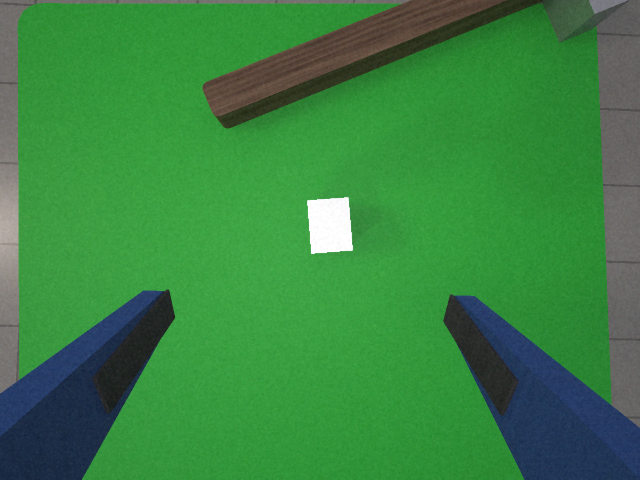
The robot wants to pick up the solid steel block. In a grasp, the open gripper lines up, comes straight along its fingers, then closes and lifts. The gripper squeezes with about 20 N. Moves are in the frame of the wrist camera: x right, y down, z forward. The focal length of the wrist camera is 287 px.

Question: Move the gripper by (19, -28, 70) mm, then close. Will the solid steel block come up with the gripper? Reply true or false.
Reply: true

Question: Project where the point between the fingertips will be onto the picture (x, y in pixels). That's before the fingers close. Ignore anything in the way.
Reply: (347, 229)

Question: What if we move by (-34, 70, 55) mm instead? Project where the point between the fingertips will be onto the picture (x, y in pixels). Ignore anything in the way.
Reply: (251, 414)

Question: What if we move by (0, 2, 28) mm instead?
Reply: (313, 295)

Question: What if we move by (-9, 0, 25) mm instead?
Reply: (290, 292)

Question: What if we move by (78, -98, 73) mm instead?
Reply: (445, 113)

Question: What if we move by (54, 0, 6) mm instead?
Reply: (462, 302)

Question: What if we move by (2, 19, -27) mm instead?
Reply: (315, 407)

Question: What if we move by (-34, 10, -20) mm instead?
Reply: (181, 361)

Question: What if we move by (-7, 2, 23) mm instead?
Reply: (296, 297)
